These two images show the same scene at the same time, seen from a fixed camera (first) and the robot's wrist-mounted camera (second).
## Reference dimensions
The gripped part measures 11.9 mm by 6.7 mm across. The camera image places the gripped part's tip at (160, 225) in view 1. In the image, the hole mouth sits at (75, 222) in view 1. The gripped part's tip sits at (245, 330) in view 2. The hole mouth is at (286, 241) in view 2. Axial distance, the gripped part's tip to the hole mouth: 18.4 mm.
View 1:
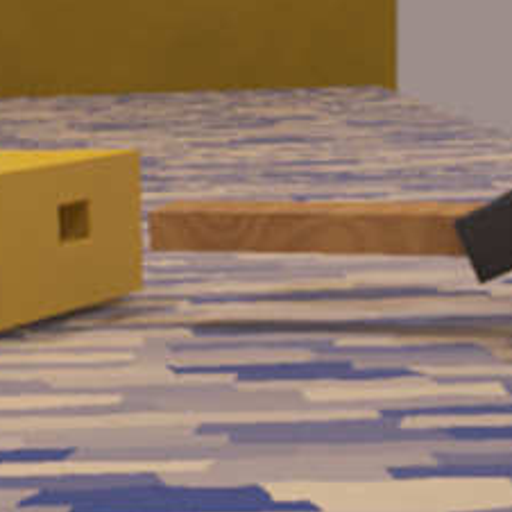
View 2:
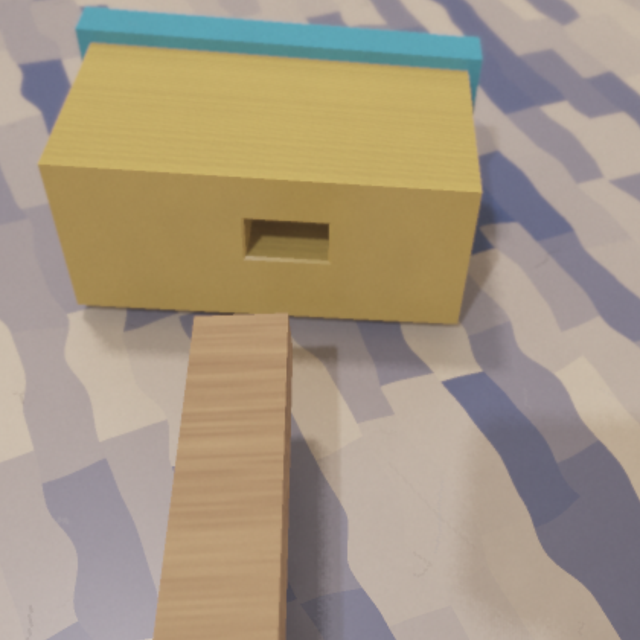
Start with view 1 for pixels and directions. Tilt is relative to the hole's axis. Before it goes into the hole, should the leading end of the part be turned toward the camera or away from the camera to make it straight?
away
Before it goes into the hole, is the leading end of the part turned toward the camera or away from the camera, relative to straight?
toward
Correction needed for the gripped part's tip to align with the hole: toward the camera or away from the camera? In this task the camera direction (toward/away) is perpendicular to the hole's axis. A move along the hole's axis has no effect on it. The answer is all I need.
Away
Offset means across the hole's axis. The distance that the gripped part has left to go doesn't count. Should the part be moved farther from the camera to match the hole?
Yes
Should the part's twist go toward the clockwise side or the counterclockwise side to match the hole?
clockwise
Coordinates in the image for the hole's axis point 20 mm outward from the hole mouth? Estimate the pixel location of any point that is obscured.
(179, 224)
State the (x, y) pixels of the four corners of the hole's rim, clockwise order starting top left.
(58, 206), (90, 199), (91, 239), (60, 246)
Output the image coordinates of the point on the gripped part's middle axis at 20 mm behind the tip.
(272, 226)
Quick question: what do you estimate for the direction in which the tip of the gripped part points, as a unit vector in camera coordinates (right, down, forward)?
[-0.90, -0.06, 0.42]
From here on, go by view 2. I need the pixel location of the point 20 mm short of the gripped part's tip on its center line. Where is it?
(235, 454)
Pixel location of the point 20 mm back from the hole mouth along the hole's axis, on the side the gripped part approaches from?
(275, 341)
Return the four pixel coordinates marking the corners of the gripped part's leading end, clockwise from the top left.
(199, 316), (284, 313), (289, 343), (206, 347)
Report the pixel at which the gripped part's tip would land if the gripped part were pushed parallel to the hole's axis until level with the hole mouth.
(258, 239)
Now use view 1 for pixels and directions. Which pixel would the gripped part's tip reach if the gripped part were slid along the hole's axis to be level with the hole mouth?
(64, 223)
